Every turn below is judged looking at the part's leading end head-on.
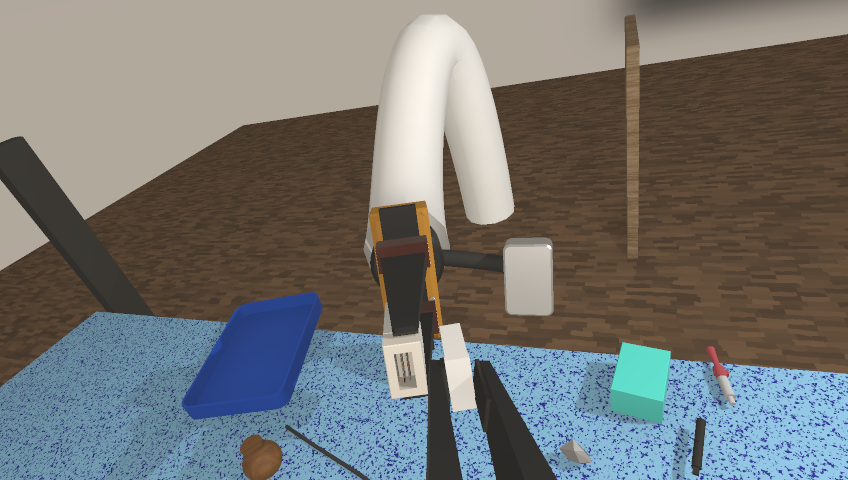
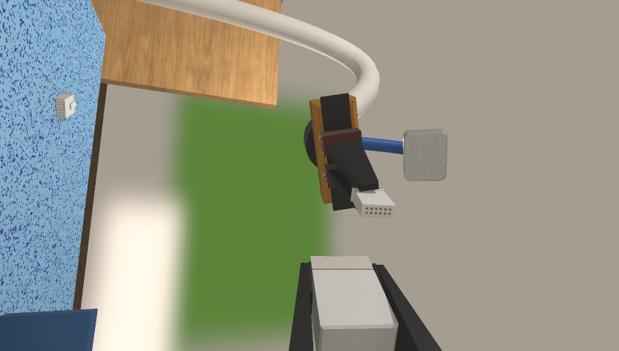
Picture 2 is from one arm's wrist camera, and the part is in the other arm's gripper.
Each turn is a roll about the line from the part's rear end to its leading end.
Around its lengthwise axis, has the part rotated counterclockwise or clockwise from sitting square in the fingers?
Clockwise
